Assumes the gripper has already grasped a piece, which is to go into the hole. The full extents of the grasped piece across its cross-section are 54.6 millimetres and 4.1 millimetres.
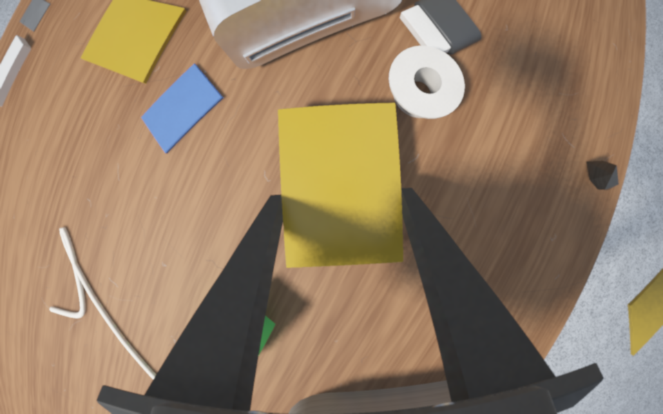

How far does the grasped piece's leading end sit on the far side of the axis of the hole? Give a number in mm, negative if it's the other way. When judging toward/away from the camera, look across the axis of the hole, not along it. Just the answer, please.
+0.1

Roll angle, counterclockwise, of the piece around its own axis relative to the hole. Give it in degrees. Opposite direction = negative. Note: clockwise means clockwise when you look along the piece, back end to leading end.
0

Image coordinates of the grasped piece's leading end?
[336, 106]

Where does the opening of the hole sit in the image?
[300, 35]

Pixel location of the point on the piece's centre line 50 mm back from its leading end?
[342, 212]

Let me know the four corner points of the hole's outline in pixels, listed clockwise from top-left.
[249, 56], [351, 12], [351, 17], [251, 61]

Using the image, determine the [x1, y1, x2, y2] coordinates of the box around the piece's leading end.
[277, 102, 395, 111]

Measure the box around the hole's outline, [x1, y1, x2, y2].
[249, 12, 351, 61]

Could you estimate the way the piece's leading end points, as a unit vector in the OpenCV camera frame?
[-0.05, -1.00, -0.04]

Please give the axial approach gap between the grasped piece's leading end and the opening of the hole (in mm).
42.3 mm

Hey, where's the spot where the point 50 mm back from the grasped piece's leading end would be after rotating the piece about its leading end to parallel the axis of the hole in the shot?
[382, 203]

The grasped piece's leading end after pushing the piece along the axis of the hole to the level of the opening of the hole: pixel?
[300, 35]
